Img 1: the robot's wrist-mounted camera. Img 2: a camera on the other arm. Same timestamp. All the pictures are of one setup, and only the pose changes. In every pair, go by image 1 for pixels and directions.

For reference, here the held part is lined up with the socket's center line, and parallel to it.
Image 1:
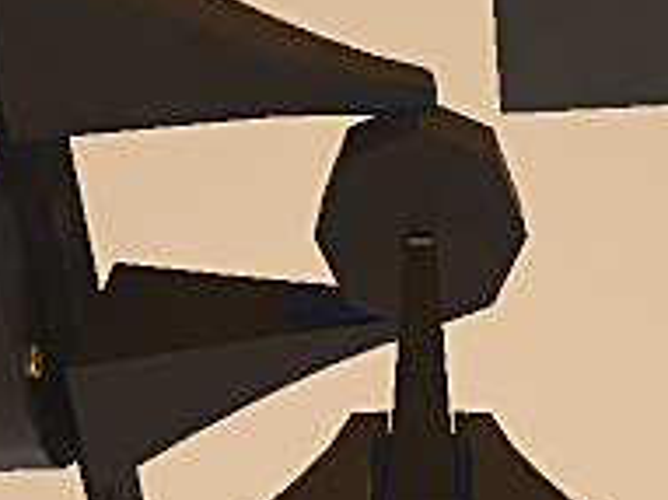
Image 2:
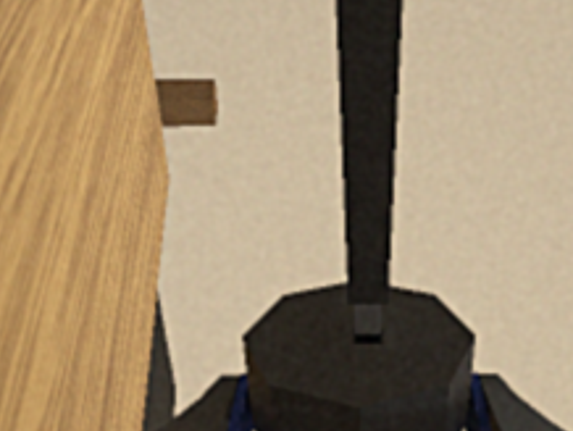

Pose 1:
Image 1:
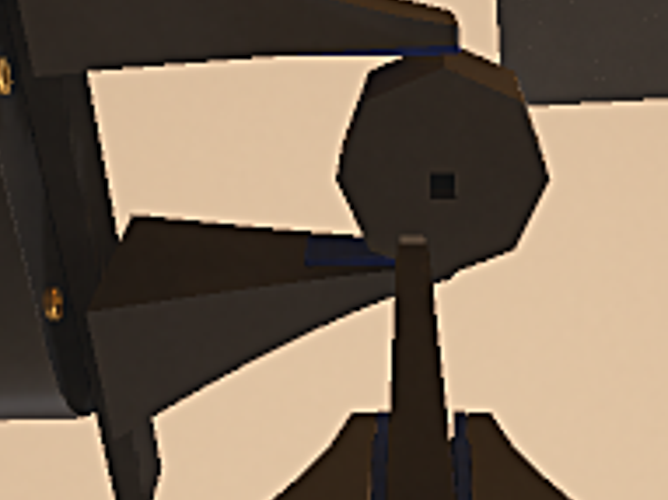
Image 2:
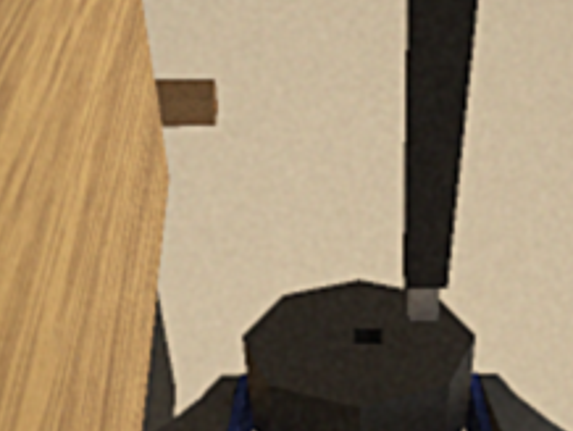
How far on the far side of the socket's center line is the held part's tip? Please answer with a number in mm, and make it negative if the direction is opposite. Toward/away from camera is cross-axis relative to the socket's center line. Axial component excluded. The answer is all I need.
6.9
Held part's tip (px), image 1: (412, 247)

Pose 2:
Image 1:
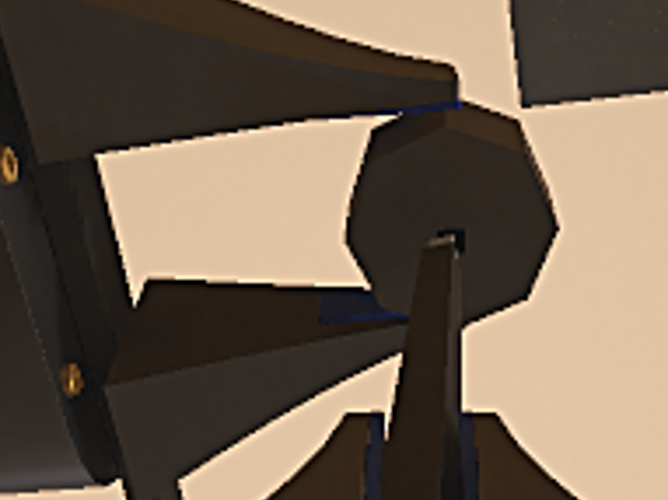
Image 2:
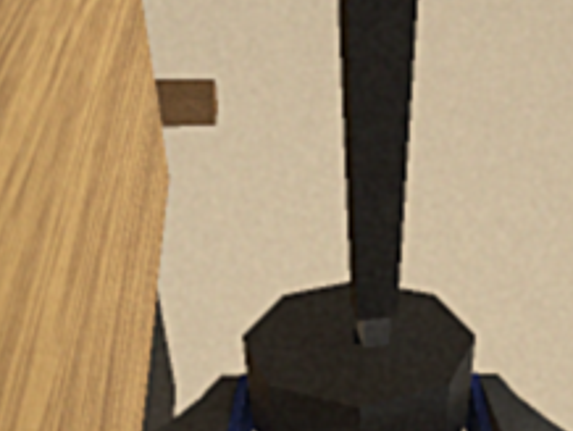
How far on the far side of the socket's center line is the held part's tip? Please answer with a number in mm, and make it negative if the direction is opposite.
0.8
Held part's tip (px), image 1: (443, 248)

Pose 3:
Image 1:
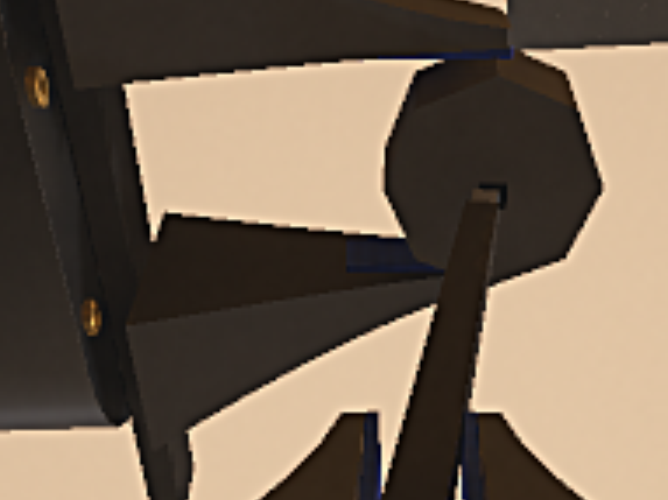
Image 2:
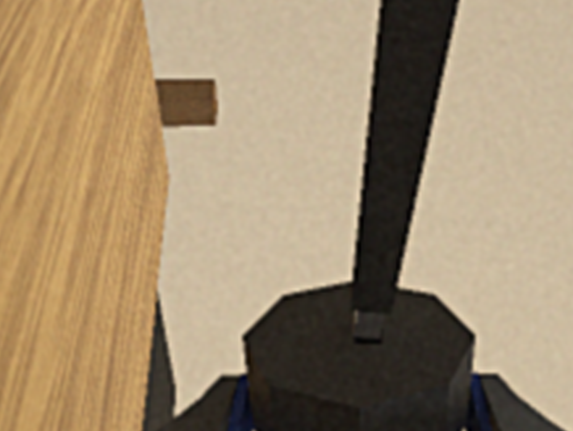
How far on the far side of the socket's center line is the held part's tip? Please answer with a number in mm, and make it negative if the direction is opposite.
-0.4
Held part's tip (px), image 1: (485, 200)

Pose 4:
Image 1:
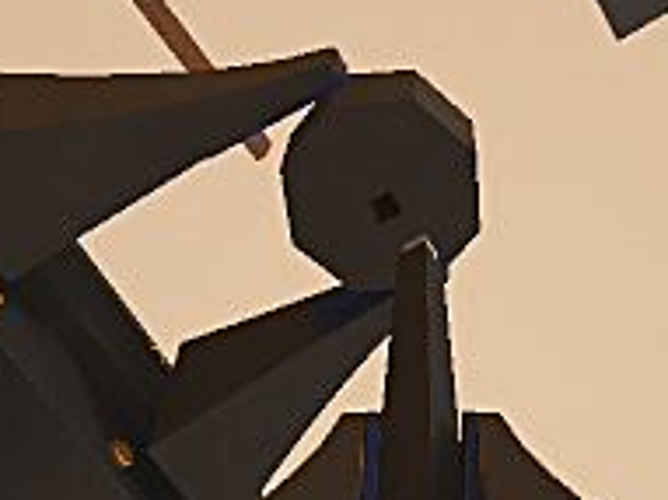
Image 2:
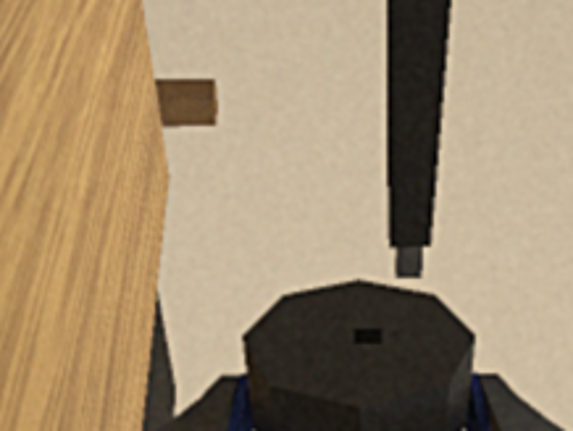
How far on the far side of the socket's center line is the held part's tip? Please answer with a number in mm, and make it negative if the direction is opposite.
3.1
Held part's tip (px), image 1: (420, 248)

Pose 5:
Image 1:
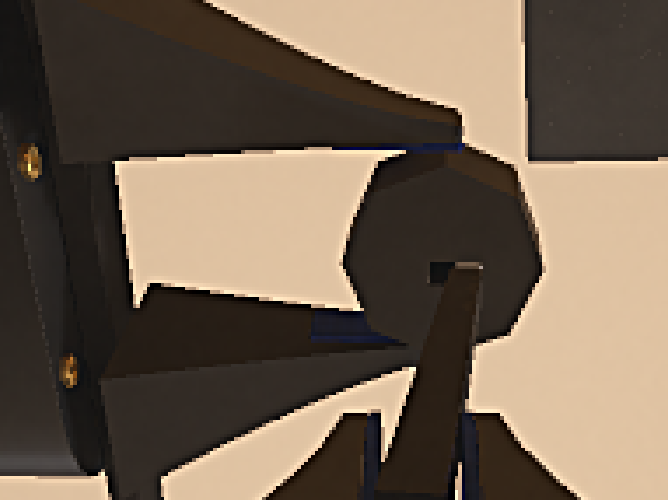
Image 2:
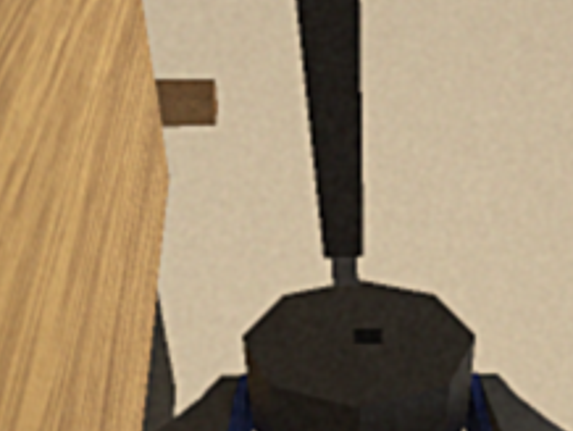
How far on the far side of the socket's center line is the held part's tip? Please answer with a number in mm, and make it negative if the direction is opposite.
-2.9
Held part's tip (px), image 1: (468, 273)
